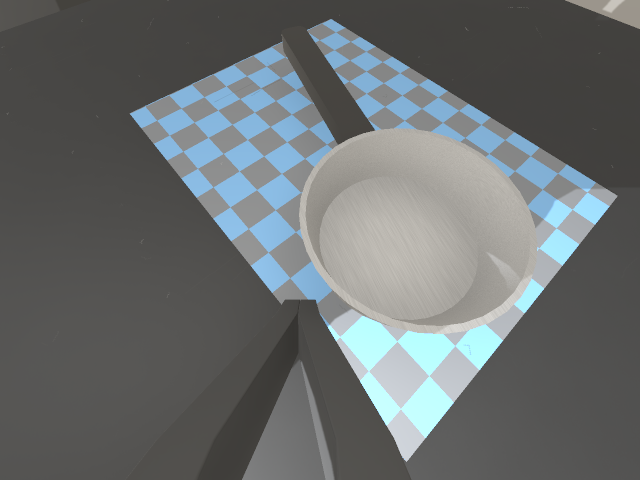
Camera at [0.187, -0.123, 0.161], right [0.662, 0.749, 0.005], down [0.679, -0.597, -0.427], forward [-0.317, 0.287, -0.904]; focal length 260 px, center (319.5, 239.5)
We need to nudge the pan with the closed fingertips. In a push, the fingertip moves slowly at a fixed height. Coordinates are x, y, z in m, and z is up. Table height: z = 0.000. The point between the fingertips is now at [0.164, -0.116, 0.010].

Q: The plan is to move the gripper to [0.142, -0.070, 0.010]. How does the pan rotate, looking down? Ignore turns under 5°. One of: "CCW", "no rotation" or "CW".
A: CW

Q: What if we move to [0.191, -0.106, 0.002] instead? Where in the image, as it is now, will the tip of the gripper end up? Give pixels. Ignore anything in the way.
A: [345, 346]

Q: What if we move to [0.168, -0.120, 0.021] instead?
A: [298, 326]

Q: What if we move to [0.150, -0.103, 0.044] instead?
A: [299, 266]
